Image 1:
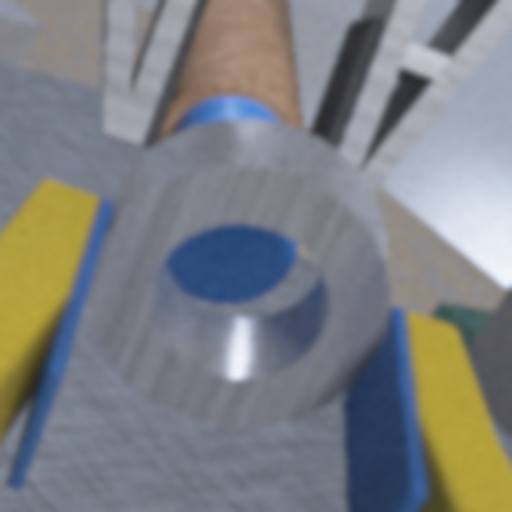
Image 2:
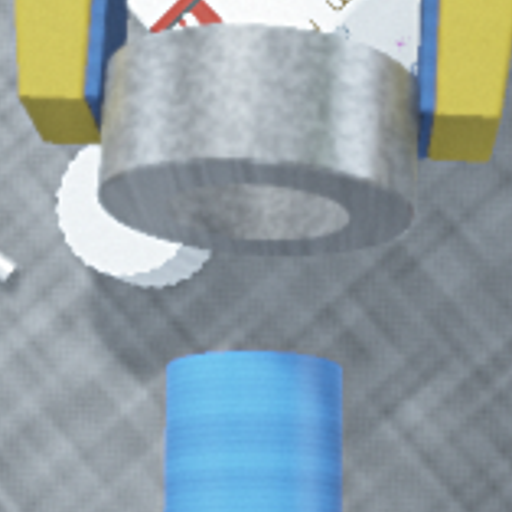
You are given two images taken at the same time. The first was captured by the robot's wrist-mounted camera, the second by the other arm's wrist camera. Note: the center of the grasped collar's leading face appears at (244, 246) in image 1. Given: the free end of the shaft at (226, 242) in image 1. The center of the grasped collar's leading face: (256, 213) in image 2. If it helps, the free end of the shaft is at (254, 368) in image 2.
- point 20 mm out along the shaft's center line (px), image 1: (224, 353)
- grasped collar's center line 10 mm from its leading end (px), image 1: (239, 303)
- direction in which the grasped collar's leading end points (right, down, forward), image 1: [0.00, -0.53, 0.85]
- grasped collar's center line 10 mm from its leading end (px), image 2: (263, 89)
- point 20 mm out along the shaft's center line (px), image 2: (256, 124)
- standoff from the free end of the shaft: 10.9 mm
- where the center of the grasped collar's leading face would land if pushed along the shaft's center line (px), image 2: (255, 354)
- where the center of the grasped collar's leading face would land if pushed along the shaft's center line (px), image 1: (244, 193)
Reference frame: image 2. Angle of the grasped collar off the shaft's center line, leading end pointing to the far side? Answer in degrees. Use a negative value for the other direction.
0
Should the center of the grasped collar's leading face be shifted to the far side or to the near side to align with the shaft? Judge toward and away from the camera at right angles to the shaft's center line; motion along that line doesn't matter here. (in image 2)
far side
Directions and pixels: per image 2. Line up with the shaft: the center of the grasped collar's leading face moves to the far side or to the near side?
far side
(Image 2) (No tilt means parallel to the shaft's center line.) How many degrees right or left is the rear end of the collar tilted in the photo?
3° right.
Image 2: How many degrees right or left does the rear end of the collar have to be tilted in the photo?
3° left.
